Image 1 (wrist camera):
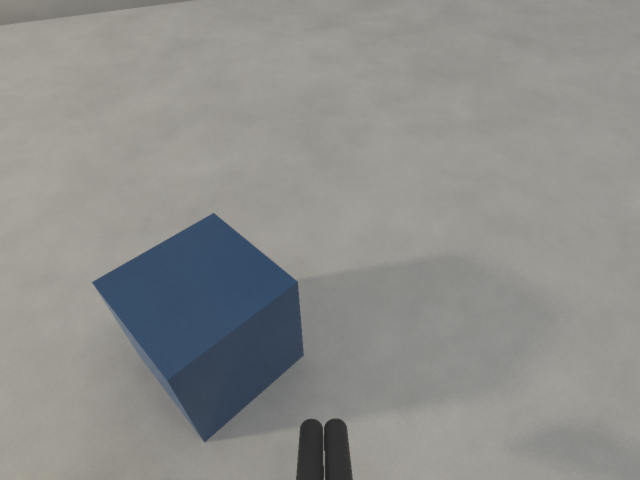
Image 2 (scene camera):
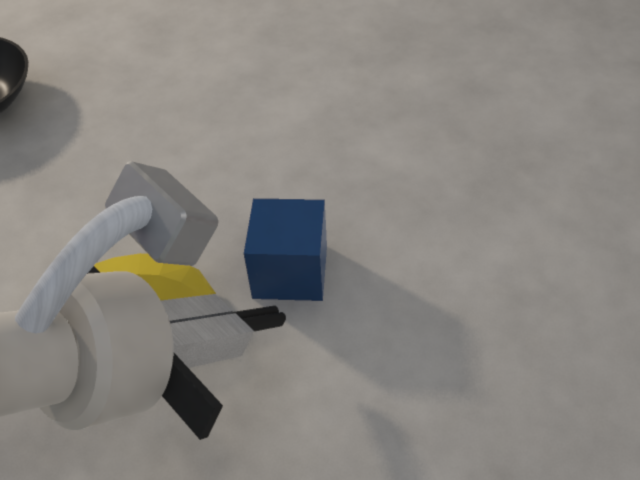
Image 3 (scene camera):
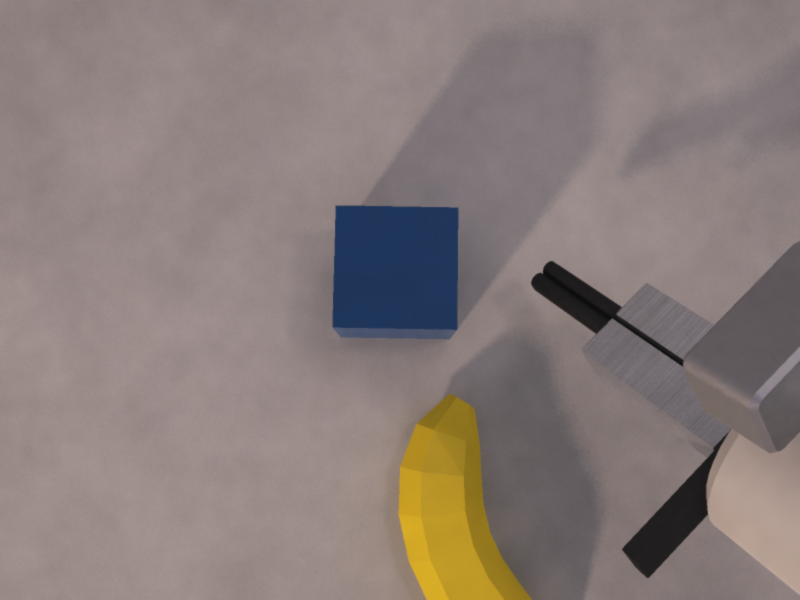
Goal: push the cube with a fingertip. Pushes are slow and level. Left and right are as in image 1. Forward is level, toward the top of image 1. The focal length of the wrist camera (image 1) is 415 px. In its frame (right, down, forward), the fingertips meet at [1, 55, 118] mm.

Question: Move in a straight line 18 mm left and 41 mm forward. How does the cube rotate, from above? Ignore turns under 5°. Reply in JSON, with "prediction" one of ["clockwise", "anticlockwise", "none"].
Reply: {"prediction": "anticlockwise"}

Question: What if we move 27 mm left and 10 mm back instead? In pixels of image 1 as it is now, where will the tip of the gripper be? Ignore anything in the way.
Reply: [222, 474]
